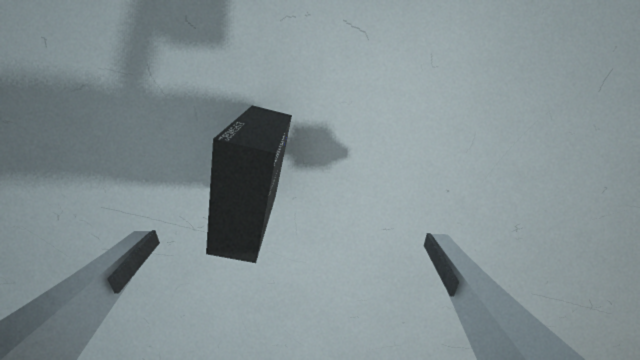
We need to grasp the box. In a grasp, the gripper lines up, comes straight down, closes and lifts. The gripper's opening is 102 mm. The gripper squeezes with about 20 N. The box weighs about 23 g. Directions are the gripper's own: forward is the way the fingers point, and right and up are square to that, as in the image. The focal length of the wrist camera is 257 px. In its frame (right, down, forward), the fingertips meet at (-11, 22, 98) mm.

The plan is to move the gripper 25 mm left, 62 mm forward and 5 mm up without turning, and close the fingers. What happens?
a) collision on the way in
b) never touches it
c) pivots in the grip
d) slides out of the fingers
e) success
e

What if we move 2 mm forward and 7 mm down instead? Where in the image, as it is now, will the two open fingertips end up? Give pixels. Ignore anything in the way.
(166, 247) and (419, 249)

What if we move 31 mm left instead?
(77, 235) and (344, 238)

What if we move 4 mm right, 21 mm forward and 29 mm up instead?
(177, 146) and (429, 149)

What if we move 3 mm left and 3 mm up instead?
(148, 230) and (418, 233)

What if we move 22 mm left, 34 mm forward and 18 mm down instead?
(161, 221) and (353, 223)

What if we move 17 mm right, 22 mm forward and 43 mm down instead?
(235, 273) and (426, 275)

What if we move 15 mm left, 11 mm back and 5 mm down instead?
(102, 267) and (389, 269)

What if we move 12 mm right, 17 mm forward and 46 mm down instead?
(223, 283) and (417, 285)
